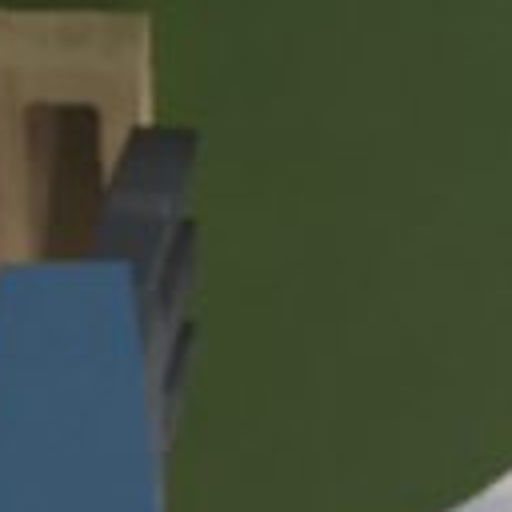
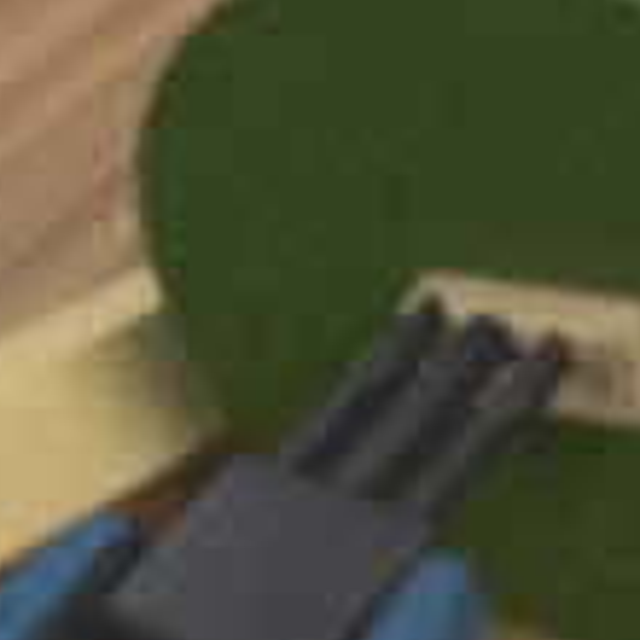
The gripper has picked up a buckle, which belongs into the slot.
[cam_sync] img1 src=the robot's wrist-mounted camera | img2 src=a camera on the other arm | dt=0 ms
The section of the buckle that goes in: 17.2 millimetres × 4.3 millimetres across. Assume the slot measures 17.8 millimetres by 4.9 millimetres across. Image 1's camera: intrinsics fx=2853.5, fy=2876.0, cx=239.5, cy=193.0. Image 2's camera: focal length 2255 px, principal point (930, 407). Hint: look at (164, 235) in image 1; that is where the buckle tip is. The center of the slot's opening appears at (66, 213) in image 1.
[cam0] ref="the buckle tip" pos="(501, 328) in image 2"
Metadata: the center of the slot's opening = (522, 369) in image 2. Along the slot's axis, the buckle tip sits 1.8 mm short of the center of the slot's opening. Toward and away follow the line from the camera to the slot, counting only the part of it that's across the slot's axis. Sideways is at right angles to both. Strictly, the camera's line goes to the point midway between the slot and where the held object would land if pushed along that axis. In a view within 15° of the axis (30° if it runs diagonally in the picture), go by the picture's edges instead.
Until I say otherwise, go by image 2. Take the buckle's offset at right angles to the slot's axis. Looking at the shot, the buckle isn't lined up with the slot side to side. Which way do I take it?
Right
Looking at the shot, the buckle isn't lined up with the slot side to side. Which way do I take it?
Right
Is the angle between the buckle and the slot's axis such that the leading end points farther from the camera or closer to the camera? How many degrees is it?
11° closer
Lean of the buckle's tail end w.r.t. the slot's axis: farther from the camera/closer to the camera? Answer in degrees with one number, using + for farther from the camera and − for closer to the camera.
+11
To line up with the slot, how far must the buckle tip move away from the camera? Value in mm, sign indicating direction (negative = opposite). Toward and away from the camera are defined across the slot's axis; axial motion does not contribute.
+5.2
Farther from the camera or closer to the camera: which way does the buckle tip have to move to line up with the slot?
farther
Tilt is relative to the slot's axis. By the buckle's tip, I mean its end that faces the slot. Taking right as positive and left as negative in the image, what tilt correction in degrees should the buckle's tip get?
-5°
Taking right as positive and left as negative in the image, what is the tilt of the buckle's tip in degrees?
5°
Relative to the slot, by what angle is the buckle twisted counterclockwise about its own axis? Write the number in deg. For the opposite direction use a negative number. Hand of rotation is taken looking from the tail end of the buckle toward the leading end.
0
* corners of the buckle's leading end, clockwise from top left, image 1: (130, 123), (199, 128), (196, 344), (130, 338)
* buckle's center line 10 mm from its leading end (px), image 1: (138, 317)
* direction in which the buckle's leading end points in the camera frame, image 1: [0.13, -0.47, 0.87]
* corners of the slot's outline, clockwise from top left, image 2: (430, 336), (605, 362), (615, 402), (442, 376)
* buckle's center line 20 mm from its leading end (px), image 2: (367, 484)
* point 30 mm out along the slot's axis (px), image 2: (369, 599)
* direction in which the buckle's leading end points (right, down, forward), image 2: [0.46, -0.68, 0.57]
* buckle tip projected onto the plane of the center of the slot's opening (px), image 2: (509, 316)
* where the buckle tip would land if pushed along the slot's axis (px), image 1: (165, 217)
